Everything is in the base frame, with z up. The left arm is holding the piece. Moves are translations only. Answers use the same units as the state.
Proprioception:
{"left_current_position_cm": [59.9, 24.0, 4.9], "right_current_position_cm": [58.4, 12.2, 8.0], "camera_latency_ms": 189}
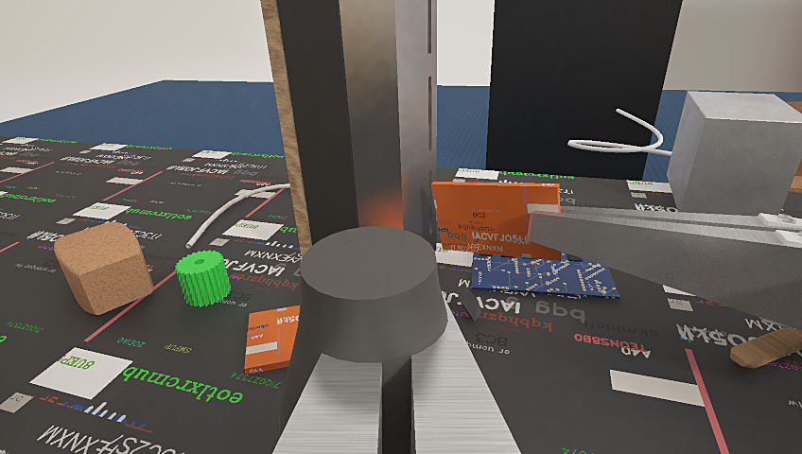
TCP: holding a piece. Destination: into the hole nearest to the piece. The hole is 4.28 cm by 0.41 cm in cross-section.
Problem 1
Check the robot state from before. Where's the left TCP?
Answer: [59.9, 24.0, 4.9]
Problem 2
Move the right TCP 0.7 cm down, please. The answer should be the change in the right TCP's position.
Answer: [0.0, 0.0, -0.7]
